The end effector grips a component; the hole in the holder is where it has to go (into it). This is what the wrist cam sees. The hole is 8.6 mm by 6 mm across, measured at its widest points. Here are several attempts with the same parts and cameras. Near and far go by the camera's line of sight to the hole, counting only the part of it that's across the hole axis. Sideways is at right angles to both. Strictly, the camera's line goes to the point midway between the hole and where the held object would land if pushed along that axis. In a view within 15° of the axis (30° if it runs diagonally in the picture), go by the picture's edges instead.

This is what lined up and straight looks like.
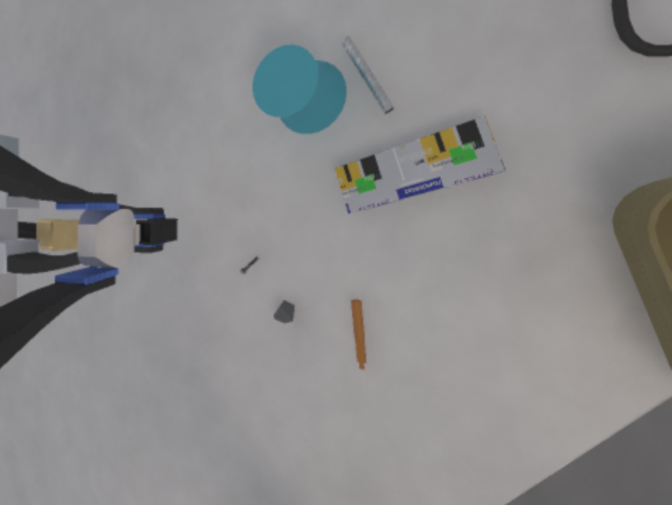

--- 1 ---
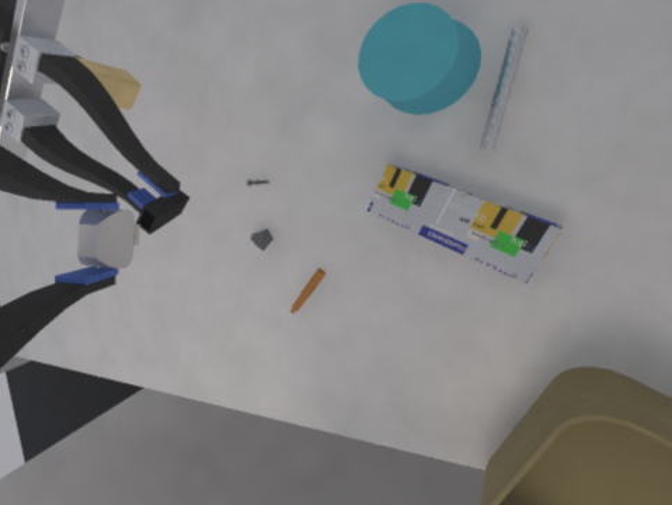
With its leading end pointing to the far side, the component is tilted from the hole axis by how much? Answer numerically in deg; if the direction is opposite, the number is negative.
17
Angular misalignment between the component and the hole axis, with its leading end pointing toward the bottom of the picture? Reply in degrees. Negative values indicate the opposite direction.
12
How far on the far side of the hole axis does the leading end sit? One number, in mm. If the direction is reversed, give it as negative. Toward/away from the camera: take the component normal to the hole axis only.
2
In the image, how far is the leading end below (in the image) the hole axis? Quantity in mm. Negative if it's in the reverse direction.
2
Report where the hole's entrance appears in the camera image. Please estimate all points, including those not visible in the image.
(147, 220)

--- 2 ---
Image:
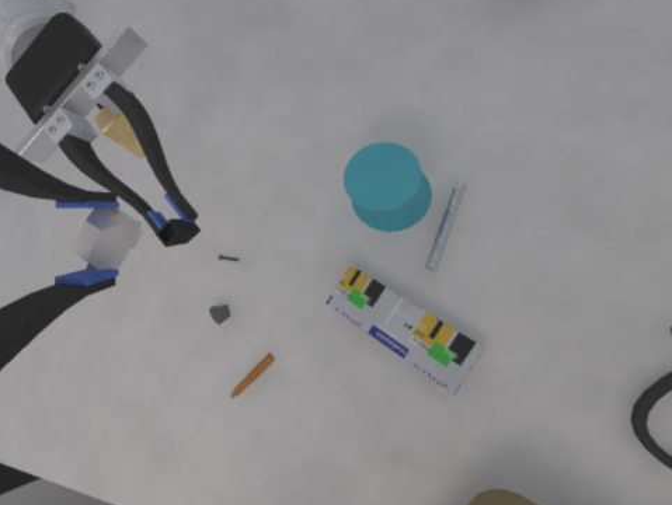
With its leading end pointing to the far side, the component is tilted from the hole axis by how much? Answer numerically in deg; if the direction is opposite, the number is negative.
0
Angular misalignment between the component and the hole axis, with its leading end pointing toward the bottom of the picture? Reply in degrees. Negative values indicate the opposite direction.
0
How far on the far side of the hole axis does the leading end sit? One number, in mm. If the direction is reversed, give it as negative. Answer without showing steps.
2
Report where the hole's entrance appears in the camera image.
(167, 233)

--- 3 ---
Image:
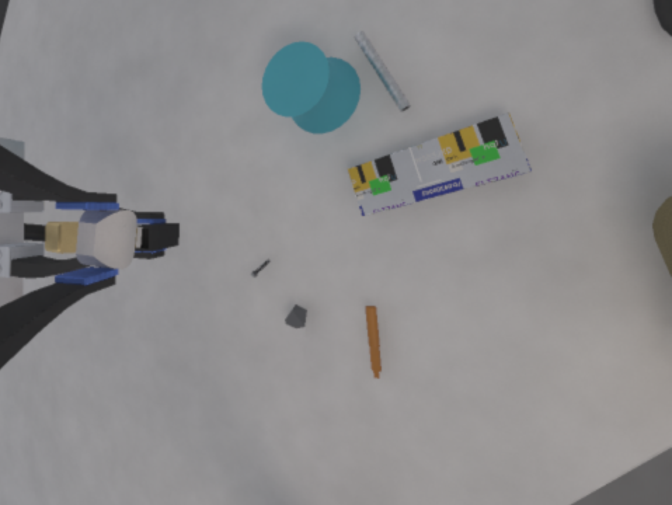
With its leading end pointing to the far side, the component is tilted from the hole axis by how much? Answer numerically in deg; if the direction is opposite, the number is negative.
1
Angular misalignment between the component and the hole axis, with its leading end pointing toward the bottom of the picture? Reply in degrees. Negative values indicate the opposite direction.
3
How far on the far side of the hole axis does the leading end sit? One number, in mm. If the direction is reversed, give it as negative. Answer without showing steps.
0
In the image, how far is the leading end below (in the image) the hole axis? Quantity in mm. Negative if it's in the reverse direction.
-1
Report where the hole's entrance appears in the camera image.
(142, 238)

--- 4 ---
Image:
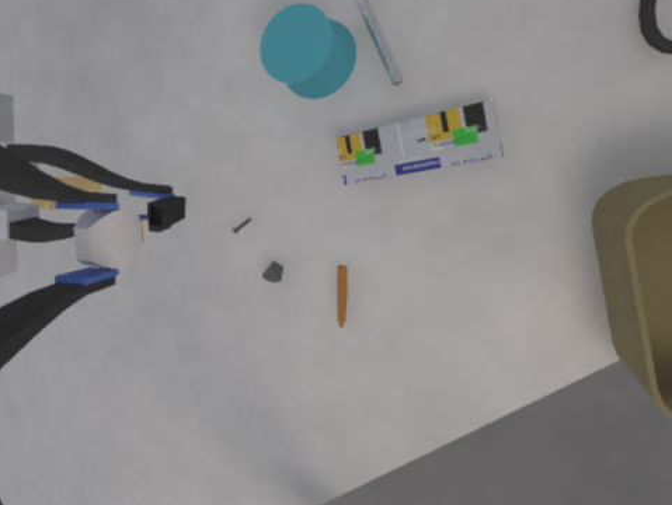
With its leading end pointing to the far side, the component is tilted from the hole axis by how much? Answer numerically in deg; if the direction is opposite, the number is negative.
-14
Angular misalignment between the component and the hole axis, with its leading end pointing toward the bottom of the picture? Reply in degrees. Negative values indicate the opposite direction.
8
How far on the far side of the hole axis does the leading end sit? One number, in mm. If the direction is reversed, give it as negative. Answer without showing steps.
2
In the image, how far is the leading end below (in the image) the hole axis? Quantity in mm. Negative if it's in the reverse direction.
3
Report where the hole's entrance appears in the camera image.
(156, 216)

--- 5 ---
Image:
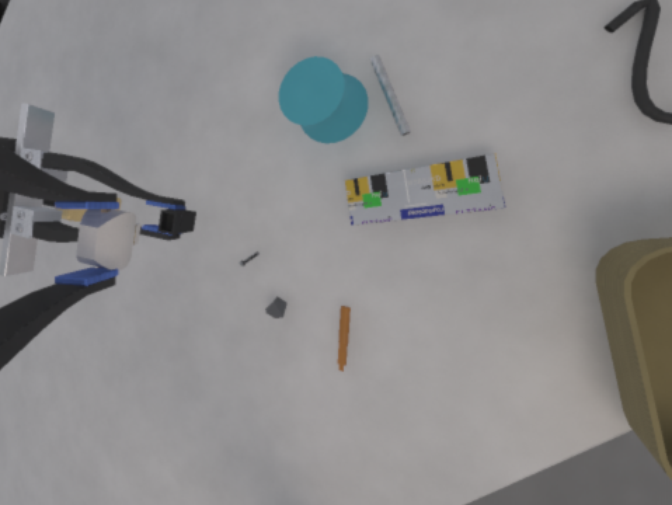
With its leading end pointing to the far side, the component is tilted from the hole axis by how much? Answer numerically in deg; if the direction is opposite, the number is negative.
-1
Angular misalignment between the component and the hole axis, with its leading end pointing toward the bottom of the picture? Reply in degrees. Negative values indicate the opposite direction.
-2
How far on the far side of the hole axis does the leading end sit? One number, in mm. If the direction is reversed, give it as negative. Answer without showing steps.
4
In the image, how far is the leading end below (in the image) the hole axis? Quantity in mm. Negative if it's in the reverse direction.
3
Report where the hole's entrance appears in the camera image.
(167, 222)

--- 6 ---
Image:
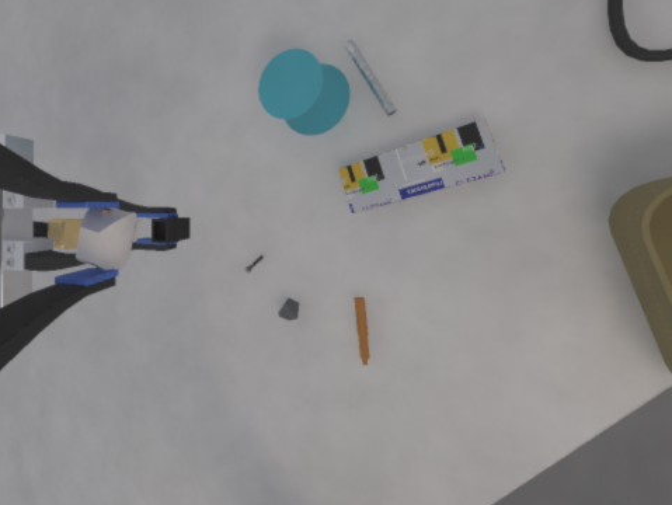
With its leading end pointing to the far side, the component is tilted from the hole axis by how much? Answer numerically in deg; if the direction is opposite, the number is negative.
-1
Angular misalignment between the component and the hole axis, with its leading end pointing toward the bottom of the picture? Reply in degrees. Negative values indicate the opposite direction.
-7
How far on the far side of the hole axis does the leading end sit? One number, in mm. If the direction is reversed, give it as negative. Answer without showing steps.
3
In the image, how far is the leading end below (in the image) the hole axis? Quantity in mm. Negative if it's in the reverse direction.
-3
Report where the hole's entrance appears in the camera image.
(159, 231)

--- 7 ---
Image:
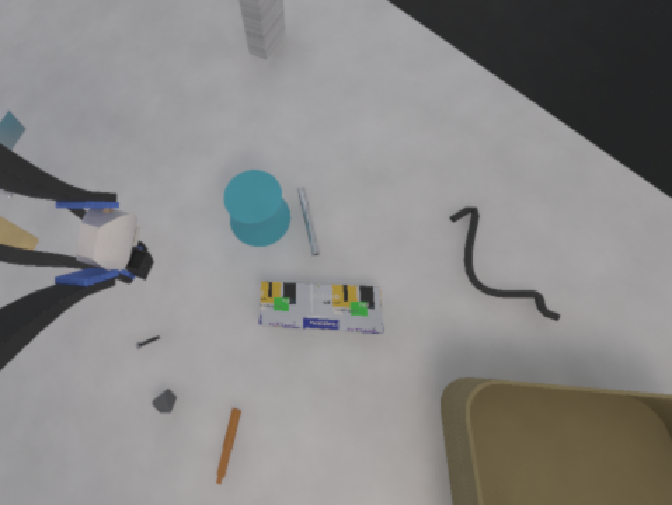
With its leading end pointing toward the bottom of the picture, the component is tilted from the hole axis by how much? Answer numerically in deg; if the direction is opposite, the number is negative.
-17
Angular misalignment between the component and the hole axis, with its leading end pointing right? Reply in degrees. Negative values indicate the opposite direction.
21
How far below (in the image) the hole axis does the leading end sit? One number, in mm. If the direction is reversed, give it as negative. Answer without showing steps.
-6
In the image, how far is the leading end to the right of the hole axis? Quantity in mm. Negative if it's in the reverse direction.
2
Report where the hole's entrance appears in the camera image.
(136, 259)
